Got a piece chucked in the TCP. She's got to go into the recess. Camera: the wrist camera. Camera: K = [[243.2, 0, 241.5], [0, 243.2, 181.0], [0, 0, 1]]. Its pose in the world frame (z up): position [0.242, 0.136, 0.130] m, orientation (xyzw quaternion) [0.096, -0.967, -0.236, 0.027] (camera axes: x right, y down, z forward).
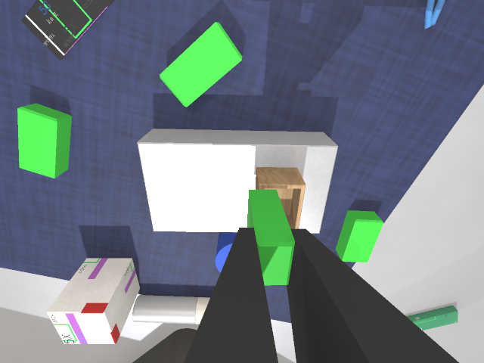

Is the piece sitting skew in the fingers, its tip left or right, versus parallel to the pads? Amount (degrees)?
2° left

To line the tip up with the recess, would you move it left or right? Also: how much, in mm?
7.6 mm right

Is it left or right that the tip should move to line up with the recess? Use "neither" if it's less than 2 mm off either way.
right

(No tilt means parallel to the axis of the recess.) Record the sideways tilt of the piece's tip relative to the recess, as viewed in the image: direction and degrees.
Left, 2°

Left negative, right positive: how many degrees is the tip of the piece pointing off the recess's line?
-2°

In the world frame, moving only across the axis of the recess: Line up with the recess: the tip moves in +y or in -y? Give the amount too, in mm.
0.8 mm +y

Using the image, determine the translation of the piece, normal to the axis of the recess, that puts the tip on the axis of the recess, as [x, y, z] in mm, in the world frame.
[-8.7, 0.8, 0.0]

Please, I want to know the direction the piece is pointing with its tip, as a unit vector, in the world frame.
[0.03, 0.04, -1.00]

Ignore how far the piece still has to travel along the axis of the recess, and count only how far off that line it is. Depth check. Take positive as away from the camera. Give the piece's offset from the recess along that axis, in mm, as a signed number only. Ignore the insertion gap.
-4.2

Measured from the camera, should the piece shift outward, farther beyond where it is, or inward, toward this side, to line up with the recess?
Outward

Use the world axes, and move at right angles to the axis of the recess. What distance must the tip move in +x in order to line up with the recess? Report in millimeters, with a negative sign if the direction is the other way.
-8.7

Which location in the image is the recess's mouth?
[279, 210]

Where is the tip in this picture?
[260, 206]

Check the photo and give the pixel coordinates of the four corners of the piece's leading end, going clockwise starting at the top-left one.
[250, 190], [273, 190], [270, 221], [249, 221]

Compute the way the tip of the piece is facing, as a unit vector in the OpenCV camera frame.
[-0.04, -0.43, 0.90]

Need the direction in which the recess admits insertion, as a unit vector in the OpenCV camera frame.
[-0.01, -0.46, 0.89]

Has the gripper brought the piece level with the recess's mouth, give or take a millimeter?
yes

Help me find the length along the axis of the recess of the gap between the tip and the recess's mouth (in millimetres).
0.5

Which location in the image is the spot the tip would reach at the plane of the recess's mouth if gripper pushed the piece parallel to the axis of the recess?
[260, 205]

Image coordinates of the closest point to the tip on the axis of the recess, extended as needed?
[279, 211]

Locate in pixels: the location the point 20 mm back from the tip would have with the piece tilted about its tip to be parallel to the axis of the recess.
[265, 237]
